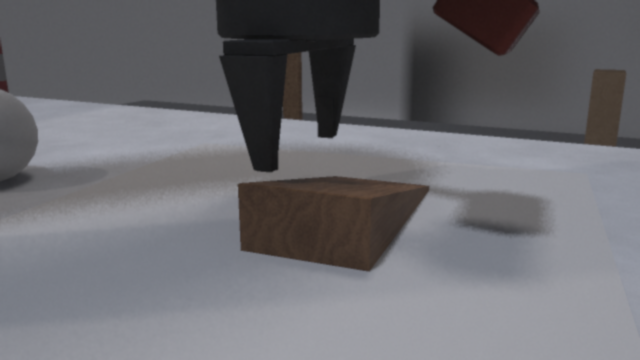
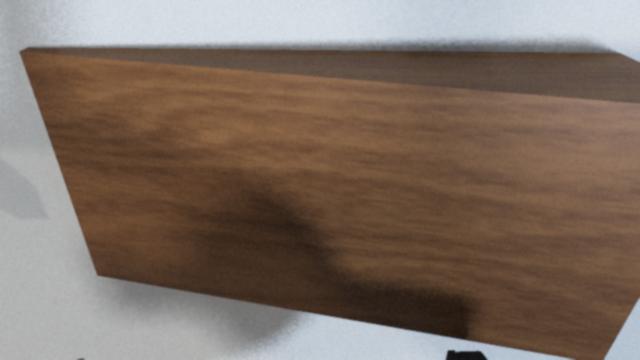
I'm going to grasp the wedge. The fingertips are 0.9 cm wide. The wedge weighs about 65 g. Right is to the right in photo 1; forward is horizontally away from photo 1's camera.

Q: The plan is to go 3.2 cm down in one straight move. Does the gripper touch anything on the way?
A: Yes.
